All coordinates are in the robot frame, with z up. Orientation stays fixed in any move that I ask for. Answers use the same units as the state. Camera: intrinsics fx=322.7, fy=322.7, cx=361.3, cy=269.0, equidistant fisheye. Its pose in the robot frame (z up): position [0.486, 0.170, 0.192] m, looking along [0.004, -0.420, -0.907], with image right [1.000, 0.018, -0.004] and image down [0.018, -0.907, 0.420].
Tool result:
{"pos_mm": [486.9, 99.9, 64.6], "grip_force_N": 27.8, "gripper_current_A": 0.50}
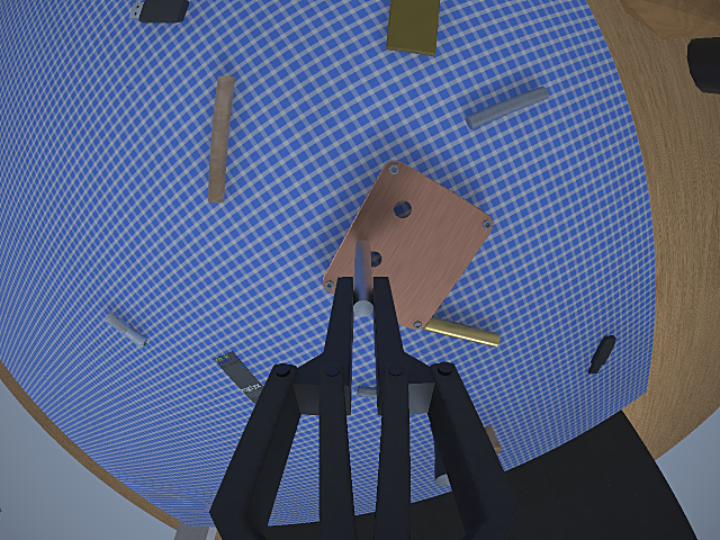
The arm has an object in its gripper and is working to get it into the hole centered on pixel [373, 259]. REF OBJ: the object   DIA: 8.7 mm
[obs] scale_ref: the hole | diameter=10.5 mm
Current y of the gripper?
99.9
